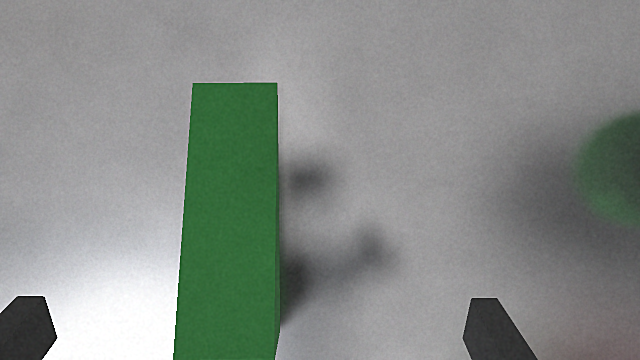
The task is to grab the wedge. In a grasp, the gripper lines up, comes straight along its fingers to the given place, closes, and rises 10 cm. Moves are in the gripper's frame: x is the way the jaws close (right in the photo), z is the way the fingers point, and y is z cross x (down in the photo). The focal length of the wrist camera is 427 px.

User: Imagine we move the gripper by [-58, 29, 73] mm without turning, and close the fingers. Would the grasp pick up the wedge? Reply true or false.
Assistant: false
